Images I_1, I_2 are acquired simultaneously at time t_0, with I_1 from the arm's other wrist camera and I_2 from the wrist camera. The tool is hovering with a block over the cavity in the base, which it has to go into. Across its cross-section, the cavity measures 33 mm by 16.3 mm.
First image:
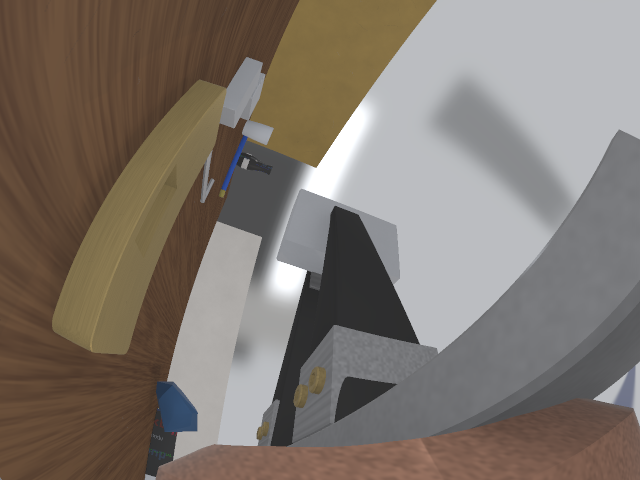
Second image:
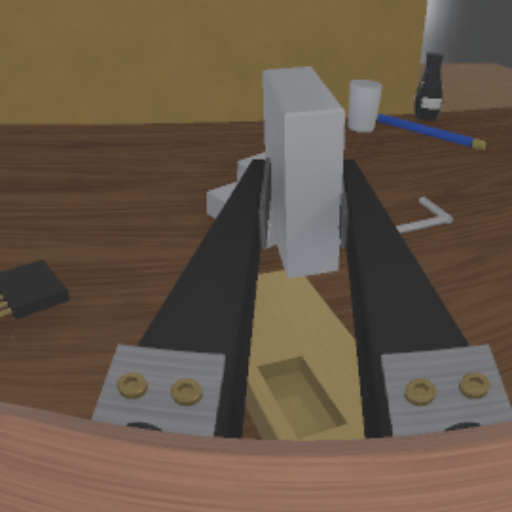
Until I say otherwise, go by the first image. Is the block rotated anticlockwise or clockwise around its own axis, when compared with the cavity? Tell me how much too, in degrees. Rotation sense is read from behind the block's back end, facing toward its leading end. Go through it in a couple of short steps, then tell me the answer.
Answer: Across its leading end, its midline runs from (279, 248) to (295, 200)
Matched to the cavity, that would run from (278, 252) to (297, 195)
So it's rolled about 11° clockwise
Final answer: Clockwise, 11°
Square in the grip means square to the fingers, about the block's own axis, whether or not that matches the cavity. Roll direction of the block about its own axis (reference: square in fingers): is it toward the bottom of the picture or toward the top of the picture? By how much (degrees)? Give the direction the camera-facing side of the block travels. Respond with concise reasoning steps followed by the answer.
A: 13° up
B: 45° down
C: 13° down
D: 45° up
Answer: Across its leading end, its midline runs from (279, 248) to (295, 200)
Square in the fingers, that would run from (282, 242) to (293, 205)
So it's rolled about 13° toward the bottom of the picture
Final answer: C
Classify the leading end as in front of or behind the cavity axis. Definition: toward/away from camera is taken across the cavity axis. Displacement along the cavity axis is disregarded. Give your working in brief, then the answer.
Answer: The first image: leading end at (288, 222), cavity at (158, 210)
The second image: leading end at (300, 242), cavity at (300, 394)
Let g be the gap along the axis, d the offset away from the first image's camera, and s the offset downward in the first image
s ≈ -12.8 mm
In the first image it looks 50.2 mm out along the axis: 0.95 g + 0.3 d + 0.02 s = 50.2
In the second image it looks -5.7 mm across the axis (right is positive): 0.51 d + 0.86 s = -5.7
Solving: g = 49.8 mm, d = 10.4 mm
Final answer: Behind
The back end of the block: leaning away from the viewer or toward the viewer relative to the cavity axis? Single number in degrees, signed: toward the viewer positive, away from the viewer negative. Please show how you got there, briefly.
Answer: If it were straight, the block would be seen about 100° from end-on
It's seen about 92° from end-on
Its back end leans 100 - 92 = 8° toward the viewer, so its leading end points away from the viewer
Final answer: 8
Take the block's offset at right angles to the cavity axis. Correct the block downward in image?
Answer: Yes
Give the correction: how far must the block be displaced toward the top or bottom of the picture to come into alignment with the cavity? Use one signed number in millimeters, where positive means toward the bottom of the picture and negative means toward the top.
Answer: +12.8 mm
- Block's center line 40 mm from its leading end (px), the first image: (374, 252)
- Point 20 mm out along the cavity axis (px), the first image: (206, 228)
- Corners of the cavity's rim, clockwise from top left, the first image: (176, 163), (176, 188), (143, 258), (134, 240)
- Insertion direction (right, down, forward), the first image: [-0.90, -0.32, -0.30]
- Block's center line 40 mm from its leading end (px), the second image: (299, 118)
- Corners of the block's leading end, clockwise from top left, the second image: (270, 216), (309, 211), (335, 271), (289, 278)
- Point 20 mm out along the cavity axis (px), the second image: (305, 352)
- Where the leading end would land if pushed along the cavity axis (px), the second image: (287, 359)
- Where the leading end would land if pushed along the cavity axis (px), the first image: (176, 181)
